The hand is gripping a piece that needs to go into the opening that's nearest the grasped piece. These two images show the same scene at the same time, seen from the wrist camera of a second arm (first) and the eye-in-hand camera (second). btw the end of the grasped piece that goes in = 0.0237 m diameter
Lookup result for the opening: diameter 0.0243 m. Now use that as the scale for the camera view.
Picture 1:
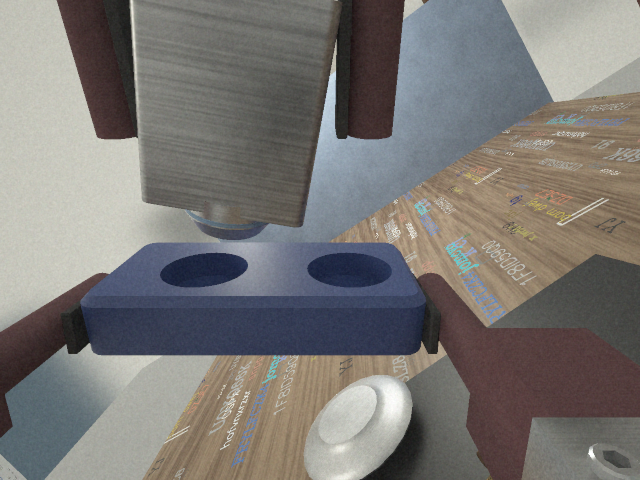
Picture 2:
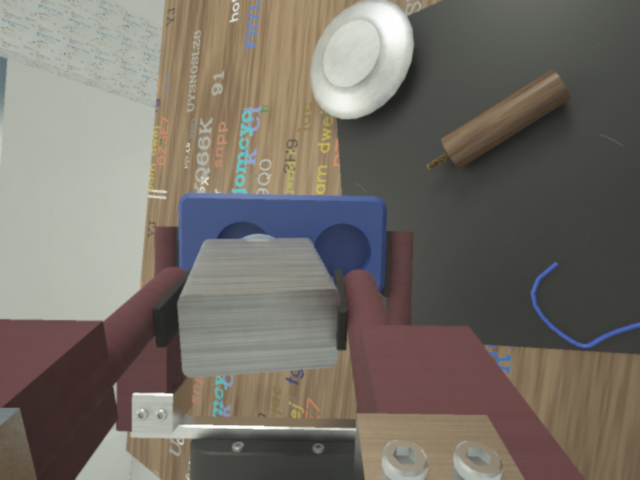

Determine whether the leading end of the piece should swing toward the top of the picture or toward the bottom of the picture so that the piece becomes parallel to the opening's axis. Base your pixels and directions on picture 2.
Down

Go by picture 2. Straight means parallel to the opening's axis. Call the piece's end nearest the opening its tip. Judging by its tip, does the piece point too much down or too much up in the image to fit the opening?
up

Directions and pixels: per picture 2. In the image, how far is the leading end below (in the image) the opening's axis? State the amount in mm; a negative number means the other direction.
2.1

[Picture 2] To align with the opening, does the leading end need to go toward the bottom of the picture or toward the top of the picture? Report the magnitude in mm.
Up, 2.1 mm

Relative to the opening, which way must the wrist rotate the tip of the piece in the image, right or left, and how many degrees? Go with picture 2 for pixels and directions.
Right, 10 degrees

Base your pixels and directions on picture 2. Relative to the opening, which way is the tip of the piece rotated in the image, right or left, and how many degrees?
Left, 10 degrees
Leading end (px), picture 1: [230, 223]
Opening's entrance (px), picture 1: [205, 268]
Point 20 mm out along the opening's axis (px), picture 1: [197, 200]
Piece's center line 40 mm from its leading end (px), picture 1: [241, 62]
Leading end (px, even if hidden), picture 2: [258, 260]
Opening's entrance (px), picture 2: [243, 250]
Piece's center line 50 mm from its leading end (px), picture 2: [261, 324]
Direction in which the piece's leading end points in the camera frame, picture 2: [-0.17, -0.27, 0.95]
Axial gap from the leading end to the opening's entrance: 14.2 mm
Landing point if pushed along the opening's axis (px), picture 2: [264, 255]
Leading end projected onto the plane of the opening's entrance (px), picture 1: [234, 271]

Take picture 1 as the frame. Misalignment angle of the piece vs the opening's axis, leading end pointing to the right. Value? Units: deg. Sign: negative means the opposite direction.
-7

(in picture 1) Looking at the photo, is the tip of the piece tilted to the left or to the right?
To the left.
